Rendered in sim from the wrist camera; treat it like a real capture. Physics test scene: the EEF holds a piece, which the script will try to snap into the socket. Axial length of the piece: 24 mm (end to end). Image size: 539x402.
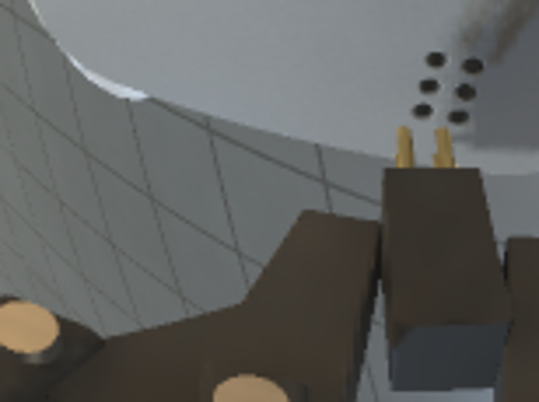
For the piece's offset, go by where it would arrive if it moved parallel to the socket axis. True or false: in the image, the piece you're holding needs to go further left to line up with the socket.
False
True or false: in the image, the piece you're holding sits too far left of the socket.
True
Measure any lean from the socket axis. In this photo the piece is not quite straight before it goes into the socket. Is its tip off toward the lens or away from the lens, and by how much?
Toward the lens, 2°
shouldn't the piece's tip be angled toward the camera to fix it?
no
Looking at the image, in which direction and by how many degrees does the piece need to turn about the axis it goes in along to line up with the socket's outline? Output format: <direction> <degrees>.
clockwise 7
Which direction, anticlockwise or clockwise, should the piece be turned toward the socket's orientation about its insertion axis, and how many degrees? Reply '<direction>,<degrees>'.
clockwise,7
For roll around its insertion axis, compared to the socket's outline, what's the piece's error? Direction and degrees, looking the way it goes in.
Counterclockwise 7°
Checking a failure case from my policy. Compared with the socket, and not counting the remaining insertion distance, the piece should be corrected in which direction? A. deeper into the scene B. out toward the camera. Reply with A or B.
B
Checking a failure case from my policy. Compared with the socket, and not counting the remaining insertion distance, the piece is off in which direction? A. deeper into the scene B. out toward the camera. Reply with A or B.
A
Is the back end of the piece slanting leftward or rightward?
It slants rightward.
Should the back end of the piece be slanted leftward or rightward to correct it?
It should be slanted leftward.
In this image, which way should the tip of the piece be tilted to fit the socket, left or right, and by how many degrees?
Right, 7 degrees
